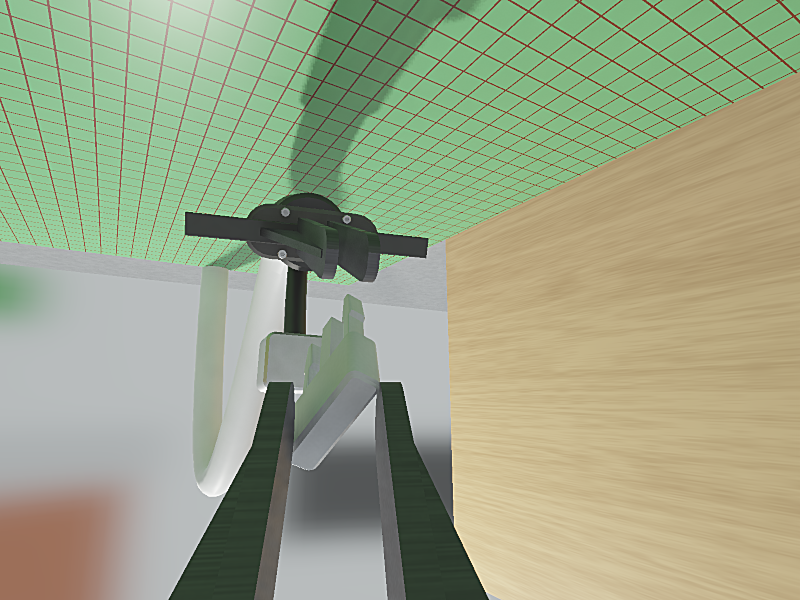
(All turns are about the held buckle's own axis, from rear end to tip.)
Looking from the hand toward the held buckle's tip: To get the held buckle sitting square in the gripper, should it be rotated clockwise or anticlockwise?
anticlockwise
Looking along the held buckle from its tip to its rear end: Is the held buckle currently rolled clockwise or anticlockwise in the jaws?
anticlockwise
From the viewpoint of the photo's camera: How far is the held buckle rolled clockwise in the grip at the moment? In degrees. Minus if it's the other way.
31
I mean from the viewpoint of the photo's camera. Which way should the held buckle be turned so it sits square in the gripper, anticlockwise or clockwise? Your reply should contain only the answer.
anticlockwise
